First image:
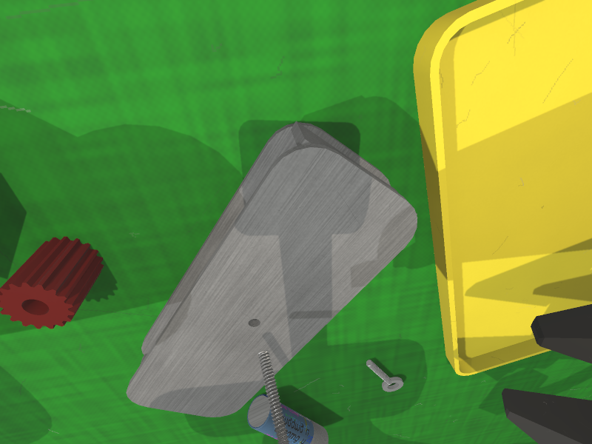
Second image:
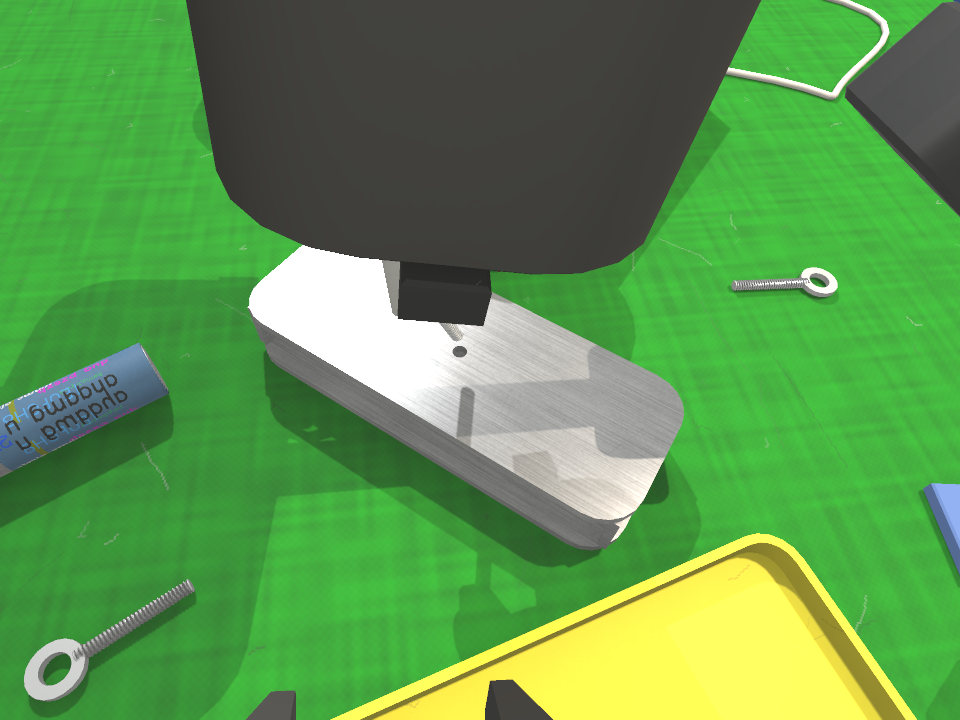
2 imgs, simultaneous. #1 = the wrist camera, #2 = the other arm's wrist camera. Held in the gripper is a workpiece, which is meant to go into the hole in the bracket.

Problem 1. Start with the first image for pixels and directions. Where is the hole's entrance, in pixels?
(254, 322)

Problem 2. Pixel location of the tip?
(263, 351)

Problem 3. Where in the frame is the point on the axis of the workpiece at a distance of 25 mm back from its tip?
(282, 438)

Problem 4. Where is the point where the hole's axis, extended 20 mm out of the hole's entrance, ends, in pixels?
(254, 375)

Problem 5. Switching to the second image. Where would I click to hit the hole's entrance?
(459, 351)

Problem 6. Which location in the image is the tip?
(457, 335)

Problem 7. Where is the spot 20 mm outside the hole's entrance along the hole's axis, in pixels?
(461, 309)

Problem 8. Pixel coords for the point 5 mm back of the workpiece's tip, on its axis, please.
(451, 327)

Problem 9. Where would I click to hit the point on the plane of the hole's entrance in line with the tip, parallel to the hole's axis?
(457, 359)

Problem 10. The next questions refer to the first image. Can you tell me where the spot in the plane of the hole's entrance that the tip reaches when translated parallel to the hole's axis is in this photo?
(262, 323)

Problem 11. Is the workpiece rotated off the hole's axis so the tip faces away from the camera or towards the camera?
towards

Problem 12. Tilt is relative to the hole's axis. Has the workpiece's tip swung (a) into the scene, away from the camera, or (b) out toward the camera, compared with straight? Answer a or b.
b

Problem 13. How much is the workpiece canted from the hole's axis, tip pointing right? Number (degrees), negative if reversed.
-11

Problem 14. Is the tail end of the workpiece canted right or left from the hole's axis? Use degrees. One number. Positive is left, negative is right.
-11

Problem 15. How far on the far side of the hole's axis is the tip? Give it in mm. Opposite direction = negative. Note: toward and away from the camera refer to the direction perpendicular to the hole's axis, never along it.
0.7

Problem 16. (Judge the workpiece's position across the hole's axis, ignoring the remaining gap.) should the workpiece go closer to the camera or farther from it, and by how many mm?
closer to the camera, 0.7 mm
